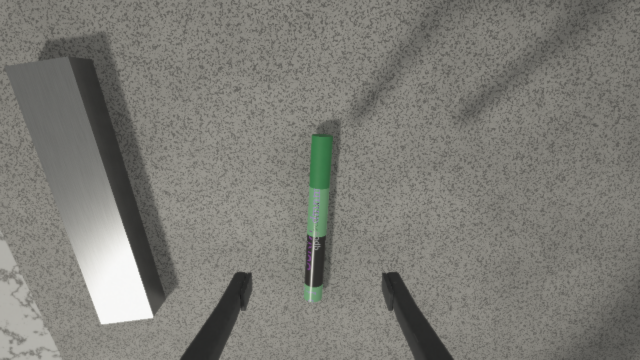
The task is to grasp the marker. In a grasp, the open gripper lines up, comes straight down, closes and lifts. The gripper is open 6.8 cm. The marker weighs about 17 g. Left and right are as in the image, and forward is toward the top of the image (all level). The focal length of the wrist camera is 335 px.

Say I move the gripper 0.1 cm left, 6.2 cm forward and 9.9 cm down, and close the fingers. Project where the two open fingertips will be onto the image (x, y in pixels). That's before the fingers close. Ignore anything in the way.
(271, 135) and (360, 135)

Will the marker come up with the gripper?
Yes

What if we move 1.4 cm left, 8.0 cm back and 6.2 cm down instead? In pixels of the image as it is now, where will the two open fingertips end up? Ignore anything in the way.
(255, 327) and (343, 326)

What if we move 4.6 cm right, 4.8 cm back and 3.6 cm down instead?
(335, 312) and (436, 312)
